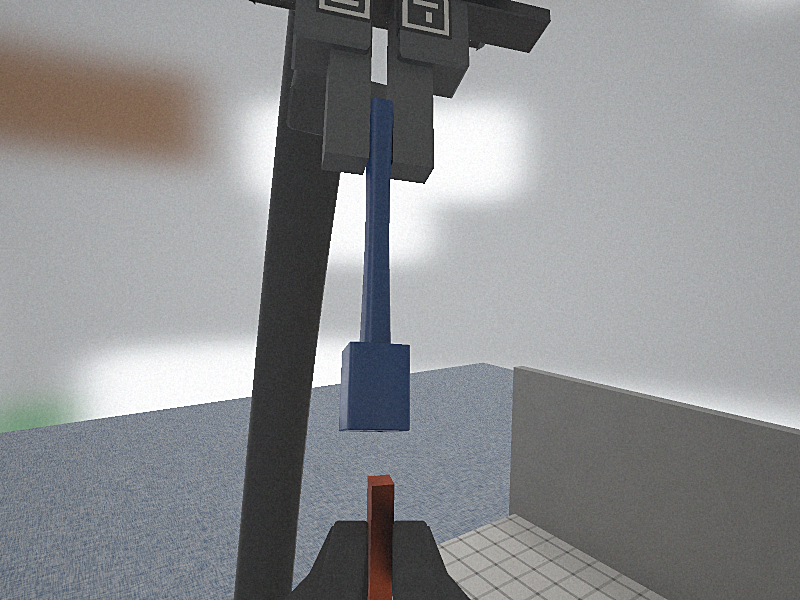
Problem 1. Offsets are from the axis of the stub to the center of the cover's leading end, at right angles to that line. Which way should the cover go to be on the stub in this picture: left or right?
right
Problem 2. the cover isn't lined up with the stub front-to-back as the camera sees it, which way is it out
back, away from the camera
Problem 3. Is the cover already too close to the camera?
No
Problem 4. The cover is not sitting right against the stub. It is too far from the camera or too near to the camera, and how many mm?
Too far from the camera, by 3.2 mm.
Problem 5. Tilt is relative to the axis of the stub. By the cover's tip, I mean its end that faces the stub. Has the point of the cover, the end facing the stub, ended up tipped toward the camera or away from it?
Toward the camera
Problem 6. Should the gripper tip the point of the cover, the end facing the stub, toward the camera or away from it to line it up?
Away from it
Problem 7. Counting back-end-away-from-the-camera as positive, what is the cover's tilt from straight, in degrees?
20.9 degrees
